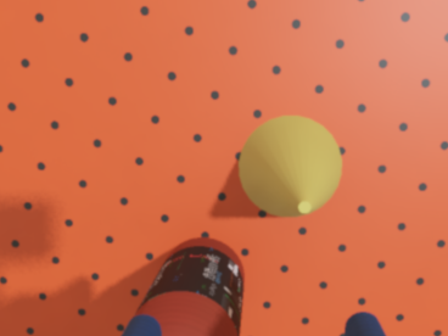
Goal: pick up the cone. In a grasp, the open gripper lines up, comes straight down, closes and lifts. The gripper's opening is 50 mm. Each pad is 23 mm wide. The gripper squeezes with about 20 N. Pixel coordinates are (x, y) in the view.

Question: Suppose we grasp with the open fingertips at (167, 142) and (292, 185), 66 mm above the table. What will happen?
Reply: A finger hits the cone on the way in.
